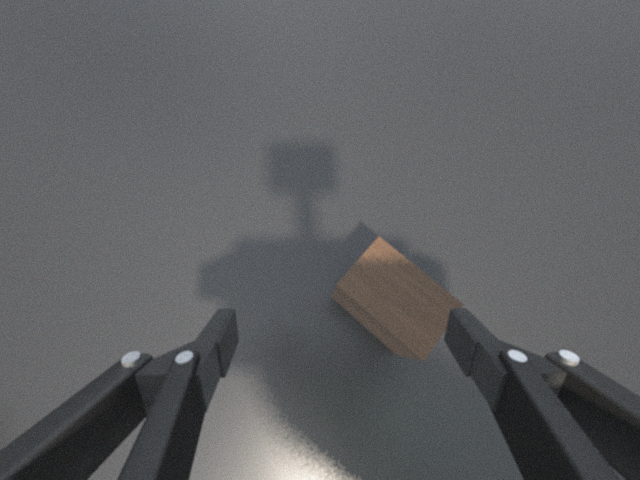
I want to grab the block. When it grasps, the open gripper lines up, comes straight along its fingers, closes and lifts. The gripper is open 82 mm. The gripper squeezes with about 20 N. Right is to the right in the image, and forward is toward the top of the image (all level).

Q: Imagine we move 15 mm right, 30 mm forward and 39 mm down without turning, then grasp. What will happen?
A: A finger hits the block on the way in.
